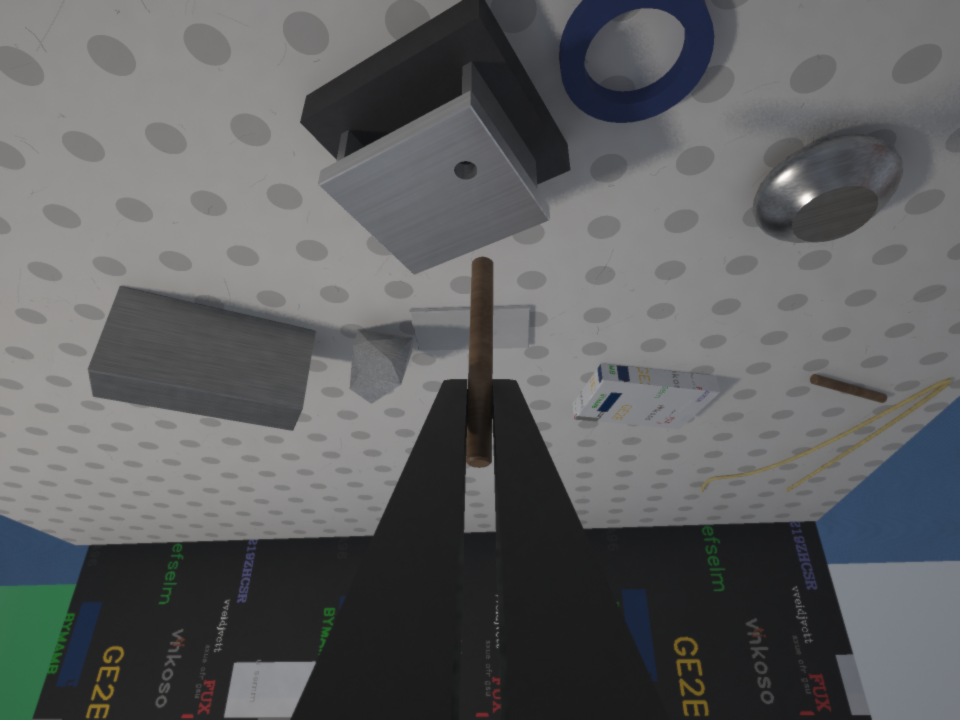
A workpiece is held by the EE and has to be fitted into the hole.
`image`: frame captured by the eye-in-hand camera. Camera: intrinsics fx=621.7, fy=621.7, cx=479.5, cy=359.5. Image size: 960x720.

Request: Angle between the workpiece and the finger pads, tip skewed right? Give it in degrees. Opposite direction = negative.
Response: 1
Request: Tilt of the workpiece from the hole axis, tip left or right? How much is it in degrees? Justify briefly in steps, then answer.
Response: Tip at (482, 262)
50 mm back along its center line: (479, 439)
If it were straight, that would be at (483, 437)
The difference has a component of 4.0 px left
At about 4.53 px/mm, that's 4.0 / 4.53 = 0.9 mm
Its tail end leans asin(0.9 / 50) = 1° that way, so its tip points right
So: Right, 1°
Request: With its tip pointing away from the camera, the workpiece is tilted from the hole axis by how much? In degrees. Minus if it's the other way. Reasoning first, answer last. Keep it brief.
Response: Tip at (482, 262)
50 mm back along its center line: (479, 439)
If it were straight, that would be at (483, 437)
The difference has a component of 2.0 px away from the camera
At about 1.9 px/mm, that's 2.0 / 1.9 = 1.1 mm
Its tail end leans asin(1.1 / 50) = 1° that way, so its tip points towards the camera
So: -1
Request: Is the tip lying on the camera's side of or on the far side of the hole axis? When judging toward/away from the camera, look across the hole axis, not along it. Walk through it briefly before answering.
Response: Tip at (482, 262), hole at (465, 170)
Gap along the axis ≈ 29.0 mm
Pushed straight in, it lands at (482, 184)
Its miss has a component of 13.9 px away from the camera
Scale that way ≈ 2.74 px/mm
Offset = 13.9 / 2.74 = 5.1 mm
So: Far side
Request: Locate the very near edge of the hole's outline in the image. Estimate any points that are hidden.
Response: (465, 161)
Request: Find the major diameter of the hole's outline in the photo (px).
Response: 23 px
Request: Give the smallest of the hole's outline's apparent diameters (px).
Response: 18 px
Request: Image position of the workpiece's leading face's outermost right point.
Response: (491, 262)
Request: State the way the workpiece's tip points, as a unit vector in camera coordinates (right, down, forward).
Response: [0.02, -0.86, 0.51]
